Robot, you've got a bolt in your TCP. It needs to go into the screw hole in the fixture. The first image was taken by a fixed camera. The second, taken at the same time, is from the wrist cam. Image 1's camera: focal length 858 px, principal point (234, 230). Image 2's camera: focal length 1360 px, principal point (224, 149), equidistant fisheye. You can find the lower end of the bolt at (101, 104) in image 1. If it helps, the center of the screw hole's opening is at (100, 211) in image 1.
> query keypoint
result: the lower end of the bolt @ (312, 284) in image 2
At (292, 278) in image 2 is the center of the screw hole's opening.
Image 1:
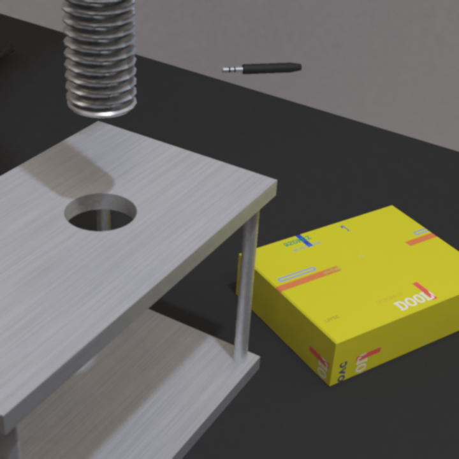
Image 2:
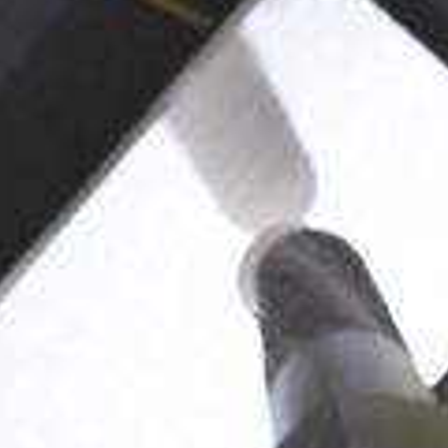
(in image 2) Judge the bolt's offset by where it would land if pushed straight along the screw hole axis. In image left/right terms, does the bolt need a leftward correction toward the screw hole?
Yes

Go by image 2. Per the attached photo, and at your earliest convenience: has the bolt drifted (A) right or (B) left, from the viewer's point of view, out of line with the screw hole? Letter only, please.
A

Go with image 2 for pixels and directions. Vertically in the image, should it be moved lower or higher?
Lower

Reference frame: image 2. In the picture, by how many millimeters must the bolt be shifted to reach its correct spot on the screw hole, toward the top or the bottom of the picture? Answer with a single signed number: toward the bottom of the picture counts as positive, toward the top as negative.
+6.4 mm

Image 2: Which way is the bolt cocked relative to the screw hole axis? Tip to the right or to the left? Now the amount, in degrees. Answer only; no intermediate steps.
0°
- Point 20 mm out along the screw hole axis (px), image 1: (98, 152)
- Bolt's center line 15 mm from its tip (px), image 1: (100, 54)
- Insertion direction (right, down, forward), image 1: [-0.06, 0.84, 0.54]
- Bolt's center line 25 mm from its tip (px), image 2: (324, 324)
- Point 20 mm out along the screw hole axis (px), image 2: (298, 305)
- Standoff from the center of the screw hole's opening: 31.9 mm
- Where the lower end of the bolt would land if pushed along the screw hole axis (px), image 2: (300, 245)
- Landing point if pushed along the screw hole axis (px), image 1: (104, 200)

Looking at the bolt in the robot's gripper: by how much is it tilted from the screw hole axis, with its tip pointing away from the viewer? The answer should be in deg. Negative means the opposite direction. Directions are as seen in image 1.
0
